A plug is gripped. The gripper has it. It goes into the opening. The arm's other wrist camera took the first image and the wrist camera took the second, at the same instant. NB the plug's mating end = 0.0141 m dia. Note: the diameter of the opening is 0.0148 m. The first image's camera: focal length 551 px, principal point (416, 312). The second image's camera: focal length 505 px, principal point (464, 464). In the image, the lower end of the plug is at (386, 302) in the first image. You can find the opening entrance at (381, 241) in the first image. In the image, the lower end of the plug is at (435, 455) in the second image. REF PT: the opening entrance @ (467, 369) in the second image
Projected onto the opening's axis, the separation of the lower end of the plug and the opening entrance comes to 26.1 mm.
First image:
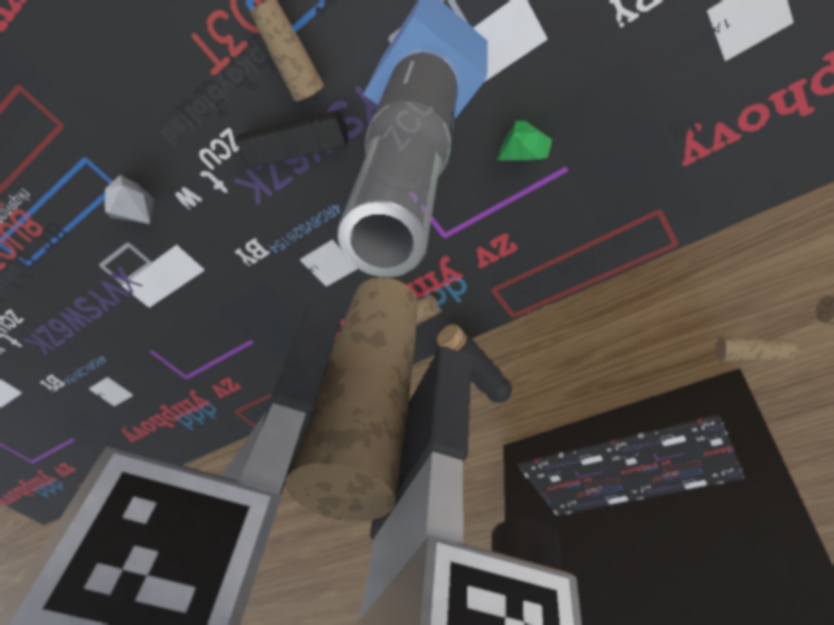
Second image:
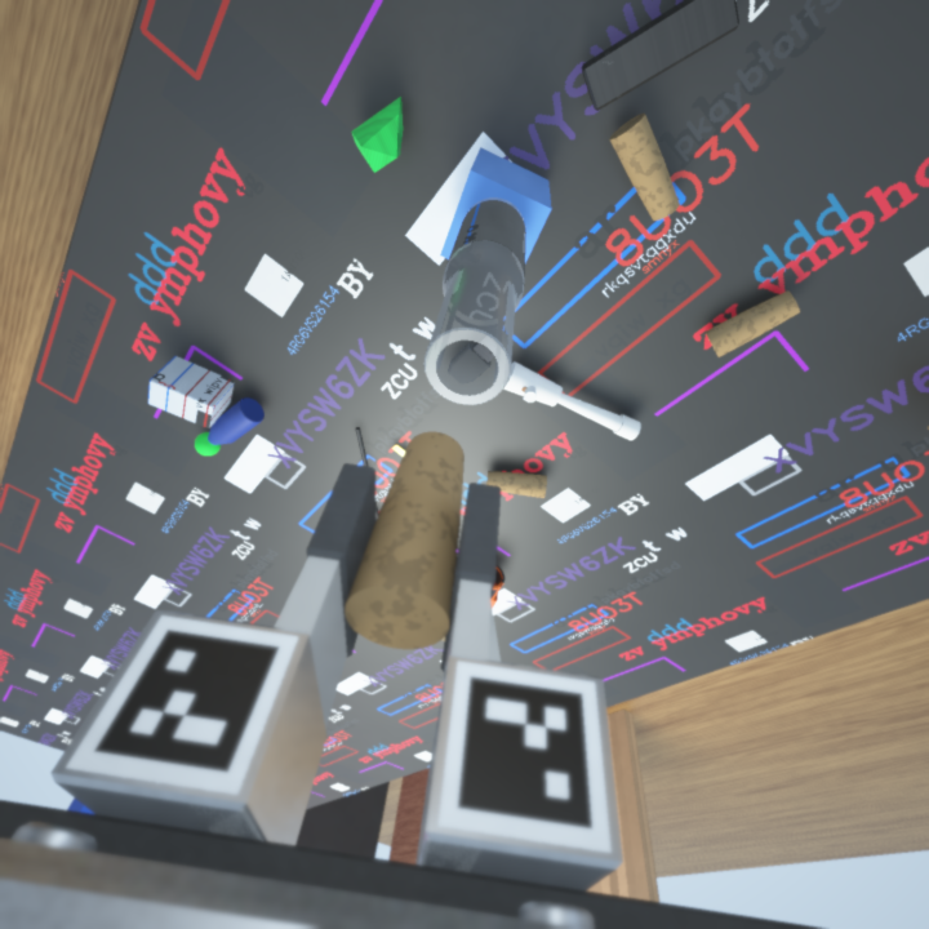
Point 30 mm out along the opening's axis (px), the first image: (357, 330)
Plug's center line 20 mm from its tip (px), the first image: (365, 386)
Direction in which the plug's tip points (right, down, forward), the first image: [0.12, -0.68, 0.72]
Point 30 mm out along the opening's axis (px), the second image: (451, 449)
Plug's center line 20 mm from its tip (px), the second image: (418, 526)
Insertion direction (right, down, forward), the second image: [0.10, -0.65, 0.75]
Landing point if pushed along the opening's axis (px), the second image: (450, 386)
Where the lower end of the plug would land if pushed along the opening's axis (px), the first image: (403, 227)
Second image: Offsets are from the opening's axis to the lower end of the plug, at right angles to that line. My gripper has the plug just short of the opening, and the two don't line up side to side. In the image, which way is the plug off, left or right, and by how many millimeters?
Left, 3 mm
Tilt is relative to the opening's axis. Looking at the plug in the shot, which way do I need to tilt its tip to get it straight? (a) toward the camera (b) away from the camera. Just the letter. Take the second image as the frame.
a
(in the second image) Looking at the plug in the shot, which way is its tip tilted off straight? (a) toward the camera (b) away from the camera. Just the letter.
b
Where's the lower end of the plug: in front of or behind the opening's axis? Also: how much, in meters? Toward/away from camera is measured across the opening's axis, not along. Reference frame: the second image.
Behind, 0.006 m
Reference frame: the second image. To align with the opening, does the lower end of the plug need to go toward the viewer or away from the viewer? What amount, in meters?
Toward, 0.006 m
